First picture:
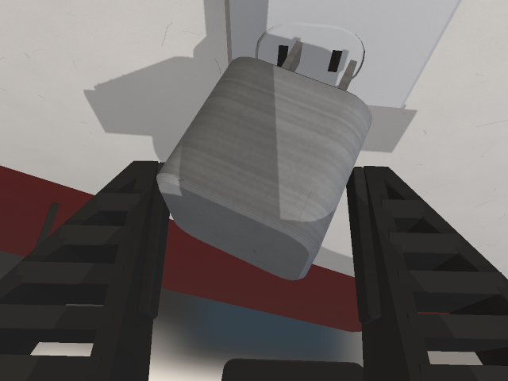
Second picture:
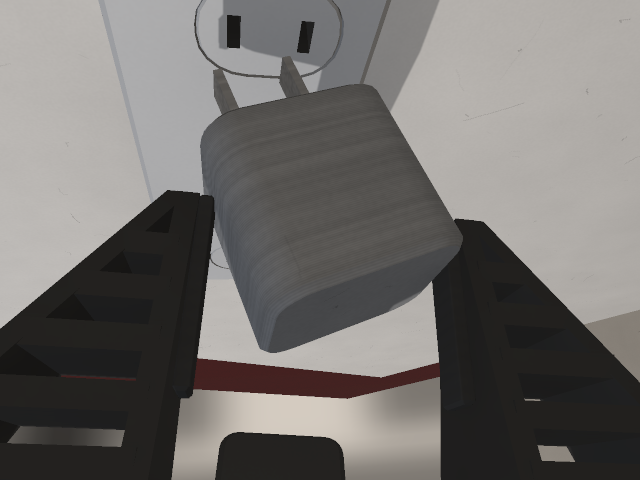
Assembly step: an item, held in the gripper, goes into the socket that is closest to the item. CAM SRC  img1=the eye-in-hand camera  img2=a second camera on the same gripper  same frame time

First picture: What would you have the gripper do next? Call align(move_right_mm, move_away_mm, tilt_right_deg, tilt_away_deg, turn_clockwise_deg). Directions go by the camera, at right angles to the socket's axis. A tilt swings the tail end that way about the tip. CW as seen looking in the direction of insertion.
align(-3.7, 4.5, 19, 1, 0)
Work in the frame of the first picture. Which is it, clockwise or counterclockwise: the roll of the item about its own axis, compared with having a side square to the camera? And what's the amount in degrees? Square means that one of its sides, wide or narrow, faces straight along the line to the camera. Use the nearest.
Counterclockwise, 10°
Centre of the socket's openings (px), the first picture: (308, 59)
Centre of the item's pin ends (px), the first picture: (324, 60)
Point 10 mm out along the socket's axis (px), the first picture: (306, 91)
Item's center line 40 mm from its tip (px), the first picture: (248, 206)
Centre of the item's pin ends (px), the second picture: (251, 74)
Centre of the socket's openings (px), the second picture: (270, 35)
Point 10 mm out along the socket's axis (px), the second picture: (271, 77)
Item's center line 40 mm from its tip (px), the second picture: (341, 265)
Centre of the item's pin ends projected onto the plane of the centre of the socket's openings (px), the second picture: (250, 55)
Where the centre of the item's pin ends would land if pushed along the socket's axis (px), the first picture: (325, 44)
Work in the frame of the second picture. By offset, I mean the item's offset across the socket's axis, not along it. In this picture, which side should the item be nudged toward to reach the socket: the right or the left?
It should be nudged toward the right.
